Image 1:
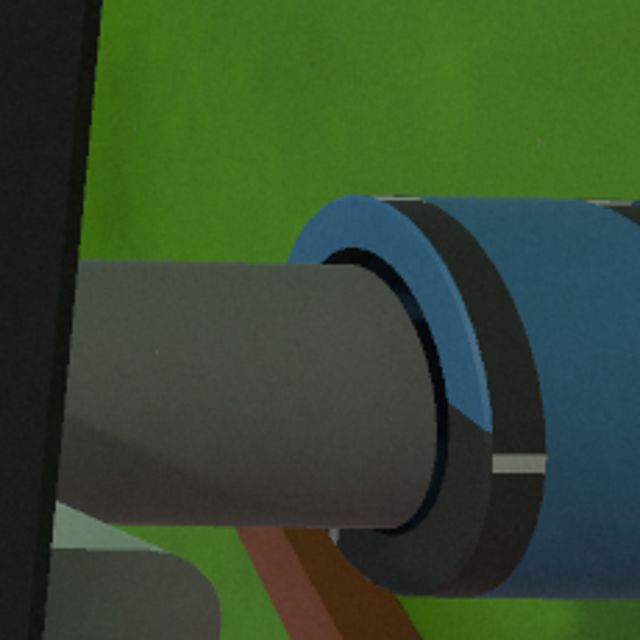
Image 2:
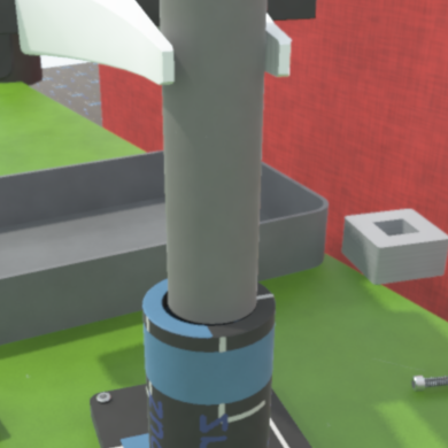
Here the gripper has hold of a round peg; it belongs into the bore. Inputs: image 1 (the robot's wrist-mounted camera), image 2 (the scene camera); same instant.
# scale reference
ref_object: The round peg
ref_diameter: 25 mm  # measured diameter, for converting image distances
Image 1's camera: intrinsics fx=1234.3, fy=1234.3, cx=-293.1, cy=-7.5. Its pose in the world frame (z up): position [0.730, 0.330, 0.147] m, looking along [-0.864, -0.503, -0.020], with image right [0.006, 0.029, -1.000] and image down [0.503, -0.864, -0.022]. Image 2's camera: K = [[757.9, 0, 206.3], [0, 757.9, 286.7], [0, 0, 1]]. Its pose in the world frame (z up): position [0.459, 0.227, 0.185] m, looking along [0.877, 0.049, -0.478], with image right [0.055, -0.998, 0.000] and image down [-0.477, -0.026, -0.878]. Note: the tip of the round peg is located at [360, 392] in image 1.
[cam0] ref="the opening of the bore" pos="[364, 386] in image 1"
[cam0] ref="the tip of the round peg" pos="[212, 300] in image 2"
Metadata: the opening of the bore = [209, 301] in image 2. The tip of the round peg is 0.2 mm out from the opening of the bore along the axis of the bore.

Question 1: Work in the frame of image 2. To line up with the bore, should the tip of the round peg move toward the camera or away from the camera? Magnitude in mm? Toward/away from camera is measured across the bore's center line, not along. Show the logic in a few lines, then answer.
Image 2: tip at [212, 300], bore at [209, 301]
Image 1: tip at [360, 392], bore at [364, 386]
Let g be the gap along the axis, d the offset away from image 2's camera, and s the offset to the right in image 2
s ≈ 0.9 mm
In image 2 it looks 0.1 mm out along the axis: 0.87 g + 0.49 d = 0.1
In image 1 it looks 0.5 mm out along the axis: 0.88 g - 0.34 d + 0.33 s = 0.5
Solving: g = 0.2 mm, d = -0.1 mm
So: Away, 0.1 mm

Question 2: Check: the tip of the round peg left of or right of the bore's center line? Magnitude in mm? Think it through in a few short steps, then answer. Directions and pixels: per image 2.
Tip at [212, 300], bore at [209, 301]
Gap along the axis ≈ 0.2 mm
Pushed straight in, it lands at [212, 301]
Its miss has a component of 3.2 px right
Scale that way ≈ 3.54 px/mm
Offset = 3.2 / 3.54 = 0.9 mm
So: Right, 0.9 mm
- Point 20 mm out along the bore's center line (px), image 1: [164, 383]
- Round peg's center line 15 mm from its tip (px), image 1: [210, 390]
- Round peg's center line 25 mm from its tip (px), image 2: [212, 219]
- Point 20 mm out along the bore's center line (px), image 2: [209, 236]
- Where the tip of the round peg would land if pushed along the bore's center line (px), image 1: [361, 392]

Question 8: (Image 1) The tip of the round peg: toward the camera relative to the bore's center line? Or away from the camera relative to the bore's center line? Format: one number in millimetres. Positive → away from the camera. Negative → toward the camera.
0.7

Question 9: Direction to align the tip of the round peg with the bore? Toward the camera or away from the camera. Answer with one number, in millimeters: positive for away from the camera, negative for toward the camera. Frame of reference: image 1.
-0.7
